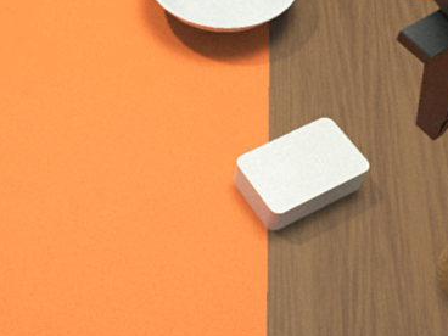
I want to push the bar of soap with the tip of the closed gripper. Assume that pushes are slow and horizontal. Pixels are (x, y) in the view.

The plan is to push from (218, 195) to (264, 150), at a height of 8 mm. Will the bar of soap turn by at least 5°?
Yes
